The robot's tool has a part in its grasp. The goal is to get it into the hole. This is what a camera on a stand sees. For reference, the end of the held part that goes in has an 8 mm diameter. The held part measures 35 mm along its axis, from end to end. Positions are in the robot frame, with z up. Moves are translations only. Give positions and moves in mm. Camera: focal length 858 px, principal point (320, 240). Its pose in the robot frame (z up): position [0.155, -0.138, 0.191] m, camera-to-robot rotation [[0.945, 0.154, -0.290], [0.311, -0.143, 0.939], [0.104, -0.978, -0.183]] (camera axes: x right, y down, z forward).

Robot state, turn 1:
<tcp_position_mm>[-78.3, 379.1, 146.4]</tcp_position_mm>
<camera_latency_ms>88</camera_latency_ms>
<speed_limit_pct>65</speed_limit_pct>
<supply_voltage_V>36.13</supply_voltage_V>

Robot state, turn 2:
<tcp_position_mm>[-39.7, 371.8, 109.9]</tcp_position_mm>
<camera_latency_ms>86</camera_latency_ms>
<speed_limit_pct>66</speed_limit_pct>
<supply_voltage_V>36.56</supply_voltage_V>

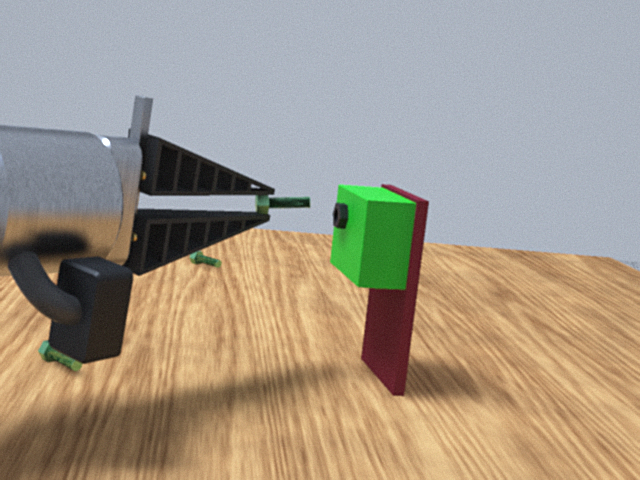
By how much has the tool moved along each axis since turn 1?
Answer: [38.6, -7.3, -36.5]

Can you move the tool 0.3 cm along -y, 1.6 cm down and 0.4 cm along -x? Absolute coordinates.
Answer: [-43.7, 368.8, 93.9]

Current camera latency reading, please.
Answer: 86 ms
